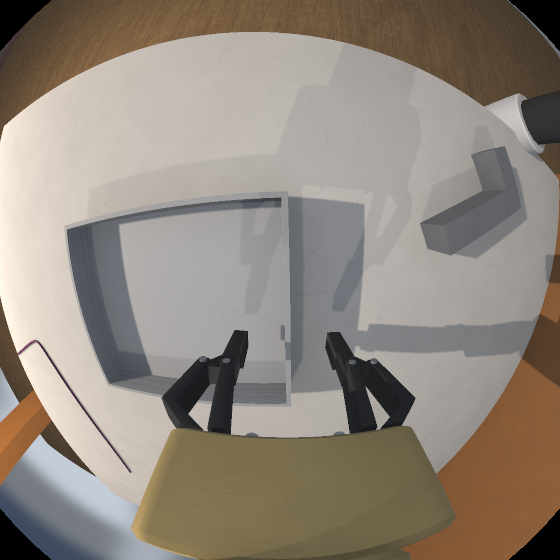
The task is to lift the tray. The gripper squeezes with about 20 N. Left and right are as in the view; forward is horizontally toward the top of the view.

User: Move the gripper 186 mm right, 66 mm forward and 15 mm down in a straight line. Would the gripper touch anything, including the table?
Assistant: Yes.
